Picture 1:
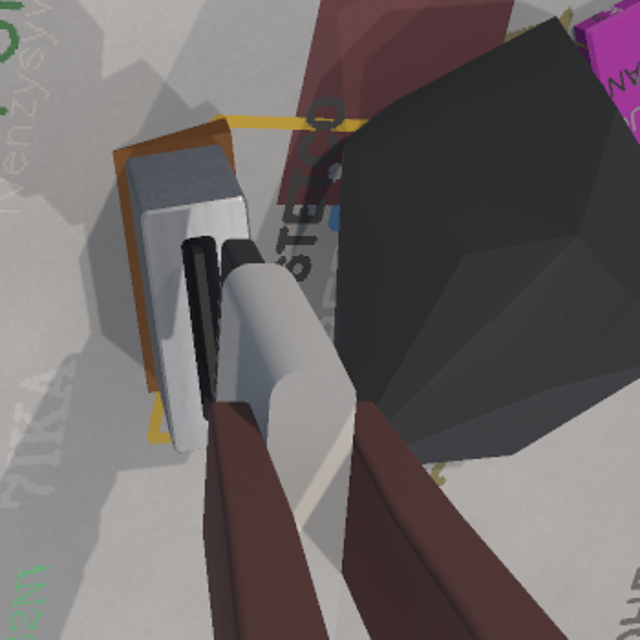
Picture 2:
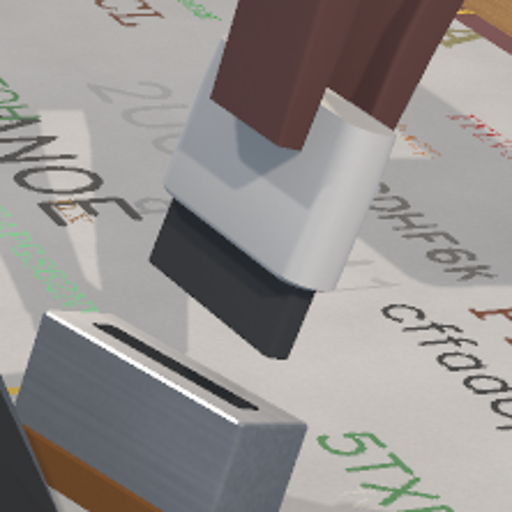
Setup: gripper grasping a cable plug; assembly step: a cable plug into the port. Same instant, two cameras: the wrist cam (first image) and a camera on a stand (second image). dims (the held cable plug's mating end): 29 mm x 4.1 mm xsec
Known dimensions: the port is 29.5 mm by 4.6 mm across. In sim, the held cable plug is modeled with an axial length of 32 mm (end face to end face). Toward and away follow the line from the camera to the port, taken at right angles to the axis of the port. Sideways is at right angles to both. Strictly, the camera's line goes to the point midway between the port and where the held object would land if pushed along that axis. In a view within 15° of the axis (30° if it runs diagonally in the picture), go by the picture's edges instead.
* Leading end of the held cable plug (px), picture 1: (232, 345)
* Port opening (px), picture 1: (209, 331)
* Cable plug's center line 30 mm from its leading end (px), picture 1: (299, 507)
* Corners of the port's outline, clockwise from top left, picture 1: (180, 239), (215, 234), (236, 418), (204, 423)
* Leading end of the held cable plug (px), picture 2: (215, 309)
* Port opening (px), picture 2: (173, 365)
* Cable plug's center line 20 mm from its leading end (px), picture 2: (272, 168)
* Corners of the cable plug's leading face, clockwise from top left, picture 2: (145, 259), (168, 263), (290, 361), (265, 358)
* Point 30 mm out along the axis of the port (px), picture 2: (244, 151)
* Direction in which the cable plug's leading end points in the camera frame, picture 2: [-0.35, 0.88, 0.32]
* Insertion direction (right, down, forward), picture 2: [-0.30, 0.92, 0.26]
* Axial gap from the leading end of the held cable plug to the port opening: 10 mm
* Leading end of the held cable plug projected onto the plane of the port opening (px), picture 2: (192, 379)
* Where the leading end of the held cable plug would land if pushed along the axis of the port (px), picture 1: (215, 299)

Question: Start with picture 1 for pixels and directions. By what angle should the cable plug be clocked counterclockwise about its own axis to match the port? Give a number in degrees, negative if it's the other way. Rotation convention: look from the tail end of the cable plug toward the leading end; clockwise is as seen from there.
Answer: 10

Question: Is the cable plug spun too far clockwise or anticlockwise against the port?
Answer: clockwise

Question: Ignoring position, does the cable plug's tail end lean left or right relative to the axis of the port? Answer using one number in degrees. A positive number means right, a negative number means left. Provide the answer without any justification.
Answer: 1

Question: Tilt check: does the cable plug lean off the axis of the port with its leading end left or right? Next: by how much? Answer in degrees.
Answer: Left, 1°

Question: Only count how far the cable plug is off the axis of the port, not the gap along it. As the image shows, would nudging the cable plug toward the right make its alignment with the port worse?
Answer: Yes

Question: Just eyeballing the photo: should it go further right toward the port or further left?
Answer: It should go further left.

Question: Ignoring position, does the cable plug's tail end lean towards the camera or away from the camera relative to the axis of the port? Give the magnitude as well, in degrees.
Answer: Towards, 5°

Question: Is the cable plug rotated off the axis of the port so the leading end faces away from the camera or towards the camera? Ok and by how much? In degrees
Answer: Away, 5°

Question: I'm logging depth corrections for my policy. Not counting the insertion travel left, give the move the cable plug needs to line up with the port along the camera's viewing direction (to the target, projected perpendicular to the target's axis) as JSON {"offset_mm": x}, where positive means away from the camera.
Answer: {"offset_mm": 5}

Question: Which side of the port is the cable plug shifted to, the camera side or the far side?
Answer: The camera side, 5 mm.
